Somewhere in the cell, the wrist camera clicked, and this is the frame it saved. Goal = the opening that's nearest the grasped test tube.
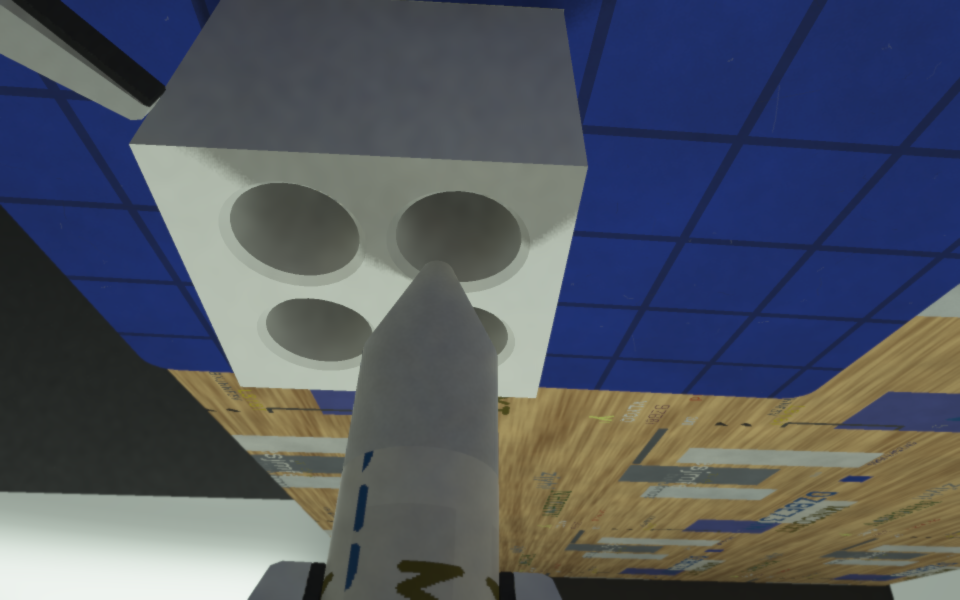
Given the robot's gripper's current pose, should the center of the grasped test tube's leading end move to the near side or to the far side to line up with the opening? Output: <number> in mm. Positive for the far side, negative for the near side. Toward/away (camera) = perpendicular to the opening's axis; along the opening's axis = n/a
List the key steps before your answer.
Tip at [437, 270], opening at [458, 246]
Gap along the axis ≈ 6.2 mm
Pushed straight in, it lands at [439, 252]
Its miss has a component of 7.4 px to the far side
Scale that way ≈ 2.96 px/mm
Offset = 7.4 / 2.96 = 2.5 mm
Final answer: -2.5
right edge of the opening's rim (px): [521, 250]
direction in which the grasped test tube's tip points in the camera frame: [0.01, -0.76, 0.65]
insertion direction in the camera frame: [0.01, -0.76, 0.65]
